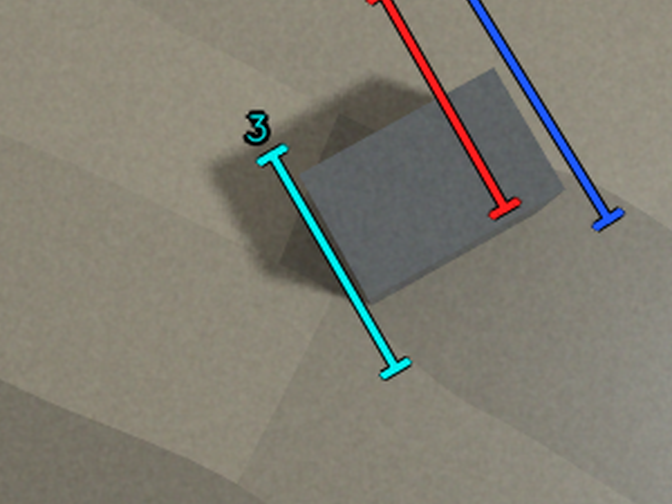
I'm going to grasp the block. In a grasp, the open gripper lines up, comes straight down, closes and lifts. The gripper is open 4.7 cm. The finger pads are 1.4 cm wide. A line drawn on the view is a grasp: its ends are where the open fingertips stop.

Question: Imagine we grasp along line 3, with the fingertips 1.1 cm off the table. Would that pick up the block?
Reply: Yes.
